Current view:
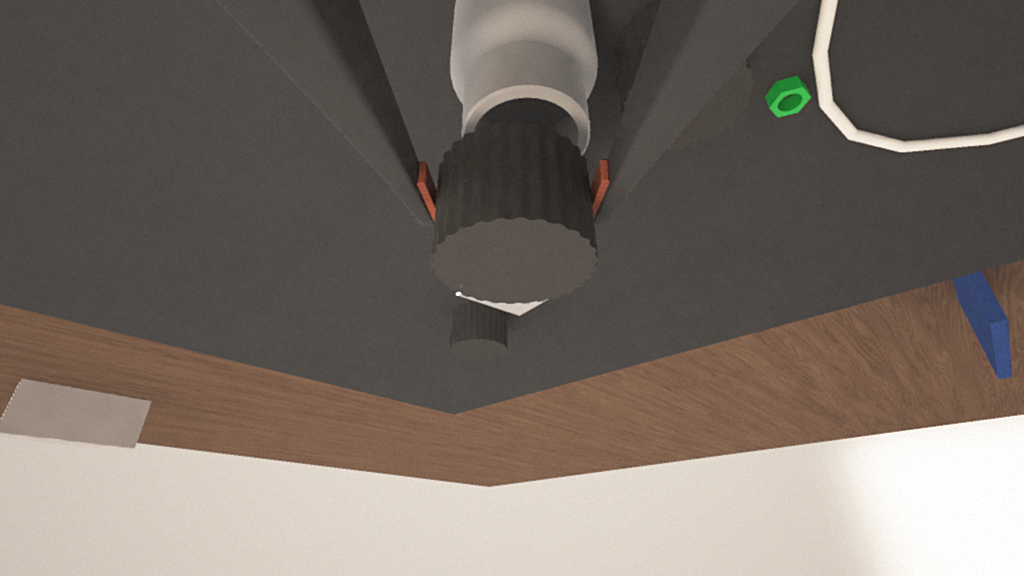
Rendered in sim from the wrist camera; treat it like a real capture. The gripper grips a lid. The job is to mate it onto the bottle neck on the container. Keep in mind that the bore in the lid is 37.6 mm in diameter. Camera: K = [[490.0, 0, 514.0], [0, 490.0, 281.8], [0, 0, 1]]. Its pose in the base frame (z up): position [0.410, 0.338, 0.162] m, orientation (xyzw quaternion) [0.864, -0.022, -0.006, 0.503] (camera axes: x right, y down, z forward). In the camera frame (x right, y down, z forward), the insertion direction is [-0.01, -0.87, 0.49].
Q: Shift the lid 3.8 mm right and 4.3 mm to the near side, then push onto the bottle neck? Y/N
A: Yes. It's already straight, so go ahead.
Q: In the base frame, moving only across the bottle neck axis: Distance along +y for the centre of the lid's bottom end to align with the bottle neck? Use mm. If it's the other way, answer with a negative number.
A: +4.2
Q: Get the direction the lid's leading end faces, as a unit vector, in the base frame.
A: [0.00, 0.01, -1.00]
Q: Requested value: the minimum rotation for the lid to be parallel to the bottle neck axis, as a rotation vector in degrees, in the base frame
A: [-1, 0, 0]
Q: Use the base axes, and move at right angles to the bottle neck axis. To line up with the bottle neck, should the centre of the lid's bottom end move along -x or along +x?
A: +x
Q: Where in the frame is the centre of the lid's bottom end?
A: (513, 179)
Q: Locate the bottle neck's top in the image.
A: (525, 140)
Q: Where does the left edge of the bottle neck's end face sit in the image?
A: (464, 142)
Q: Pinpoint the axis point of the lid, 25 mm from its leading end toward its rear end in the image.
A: (514, 253)
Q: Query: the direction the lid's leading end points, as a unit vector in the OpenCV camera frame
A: [-0.01, -0.87, 0.49]
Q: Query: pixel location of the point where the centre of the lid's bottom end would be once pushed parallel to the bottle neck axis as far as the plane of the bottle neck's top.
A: (512, 151)
